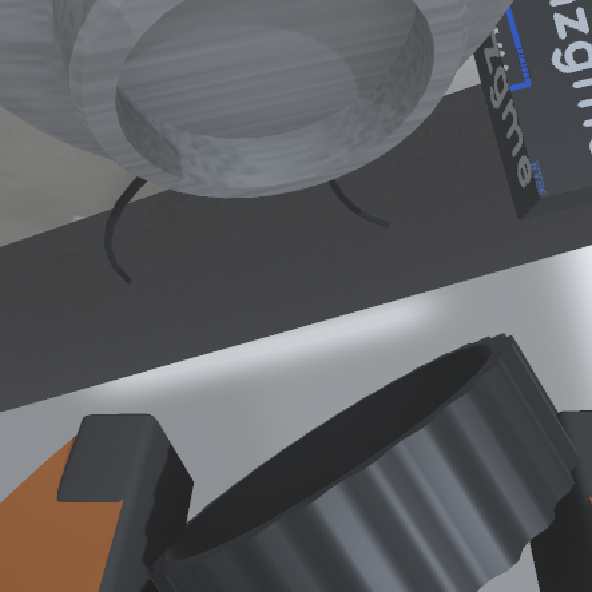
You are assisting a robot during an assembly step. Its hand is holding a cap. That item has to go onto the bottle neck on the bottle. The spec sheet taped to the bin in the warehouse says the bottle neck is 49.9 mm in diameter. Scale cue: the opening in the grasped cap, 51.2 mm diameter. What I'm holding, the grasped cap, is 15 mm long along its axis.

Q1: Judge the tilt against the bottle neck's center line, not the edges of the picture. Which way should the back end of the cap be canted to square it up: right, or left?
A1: It should be canted left.
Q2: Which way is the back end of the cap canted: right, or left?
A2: It's canted right.
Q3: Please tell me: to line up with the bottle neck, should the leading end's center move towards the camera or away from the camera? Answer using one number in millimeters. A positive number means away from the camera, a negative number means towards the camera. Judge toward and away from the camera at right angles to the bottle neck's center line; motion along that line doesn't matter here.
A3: -6.9
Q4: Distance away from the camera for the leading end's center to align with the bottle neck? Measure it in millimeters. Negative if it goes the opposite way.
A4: -6.9
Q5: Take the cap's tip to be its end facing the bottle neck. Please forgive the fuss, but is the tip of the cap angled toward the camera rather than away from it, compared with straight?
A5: Yes
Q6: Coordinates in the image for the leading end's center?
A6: (329, 441)
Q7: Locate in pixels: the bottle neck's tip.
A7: (282, 108)
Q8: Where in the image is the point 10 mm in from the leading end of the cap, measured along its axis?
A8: (366, 499)
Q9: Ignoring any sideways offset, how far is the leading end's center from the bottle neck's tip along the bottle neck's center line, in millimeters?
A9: 44.2 mm
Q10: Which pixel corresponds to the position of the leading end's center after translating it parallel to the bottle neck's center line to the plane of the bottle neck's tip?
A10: (255, 144)
